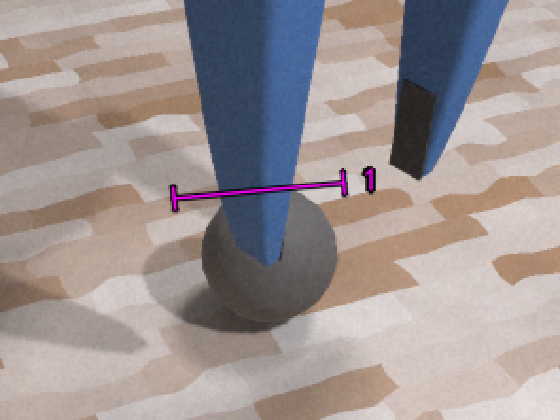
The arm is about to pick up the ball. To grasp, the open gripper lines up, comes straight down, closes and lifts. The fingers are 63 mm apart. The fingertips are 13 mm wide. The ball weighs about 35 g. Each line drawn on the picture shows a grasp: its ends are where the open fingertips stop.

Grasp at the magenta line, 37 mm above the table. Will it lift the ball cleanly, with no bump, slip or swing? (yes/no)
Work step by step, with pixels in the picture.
Open fingertips: (174, 198) and (343, 182)
Way in: clear.
The fingers overlap it by 7 mm from their tips.
They meet a corner or a slope.
That's too steep for friction to hold.
Answer: no
